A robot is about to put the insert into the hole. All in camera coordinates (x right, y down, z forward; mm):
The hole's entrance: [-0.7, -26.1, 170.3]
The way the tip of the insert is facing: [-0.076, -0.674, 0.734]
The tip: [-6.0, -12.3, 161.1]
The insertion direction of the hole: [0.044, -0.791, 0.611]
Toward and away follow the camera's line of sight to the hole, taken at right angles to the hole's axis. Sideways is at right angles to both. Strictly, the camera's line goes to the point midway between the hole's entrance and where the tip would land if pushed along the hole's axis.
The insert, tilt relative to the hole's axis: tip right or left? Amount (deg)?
6° left

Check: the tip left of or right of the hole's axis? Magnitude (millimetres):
4.5 mm left

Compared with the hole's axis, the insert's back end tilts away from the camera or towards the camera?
Towards

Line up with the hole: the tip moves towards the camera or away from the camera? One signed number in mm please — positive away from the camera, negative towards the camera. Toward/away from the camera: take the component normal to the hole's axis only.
-1.6
